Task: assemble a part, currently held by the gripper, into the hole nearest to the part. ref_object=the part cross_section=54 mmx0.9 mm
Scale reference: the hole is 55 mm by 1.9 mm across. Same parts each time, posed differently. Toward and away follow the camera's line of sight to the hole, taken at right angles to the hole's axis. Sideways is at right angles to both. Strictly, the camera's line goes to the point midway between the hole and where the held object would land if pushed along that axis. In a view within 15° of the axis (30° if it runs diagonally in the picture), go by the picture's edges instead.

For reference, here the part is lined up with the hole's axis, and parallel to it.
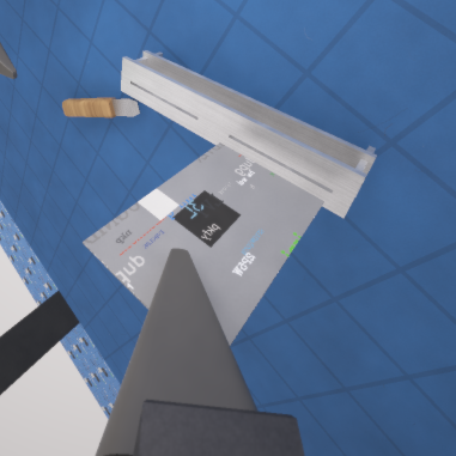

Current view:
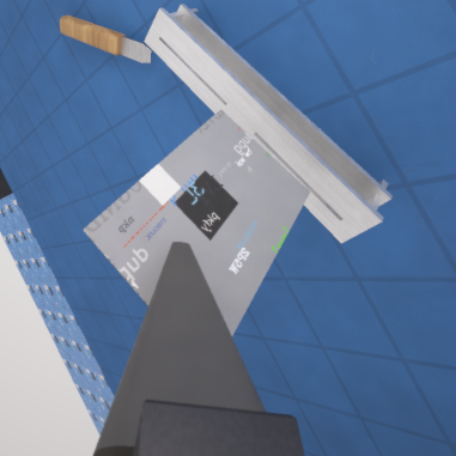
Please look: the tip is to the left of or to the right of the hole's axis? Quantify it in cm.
left, 1.8 cm
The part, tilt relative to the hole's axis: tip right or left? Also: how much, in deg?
left, 6 degrees
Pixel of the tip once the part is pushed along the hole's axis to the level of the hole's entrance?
[275, 138]

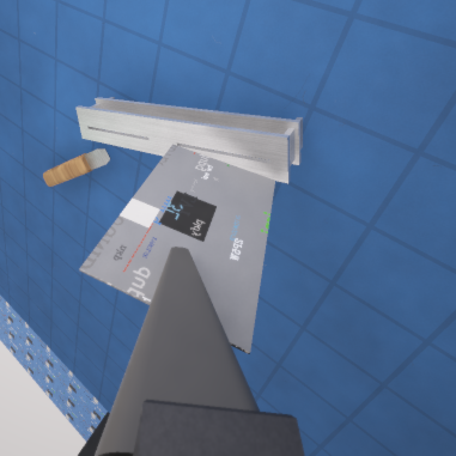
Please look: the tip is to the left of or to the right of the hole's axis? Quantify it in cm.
right, 0.4 cm
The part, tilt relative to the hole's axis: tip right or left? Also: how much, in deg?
left, 11 degrees
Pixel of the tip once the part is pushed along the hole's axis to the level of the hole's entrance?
[229, 154]
